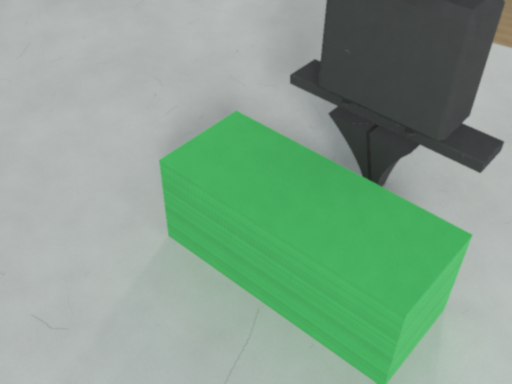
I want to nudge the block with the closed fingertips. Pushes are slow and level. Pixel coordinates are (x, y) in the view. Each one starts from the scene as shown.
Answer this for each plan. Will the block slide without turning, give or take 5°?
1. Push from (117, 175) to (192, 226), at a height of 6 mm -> Yes
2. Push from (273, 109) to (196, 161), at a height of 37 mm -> No
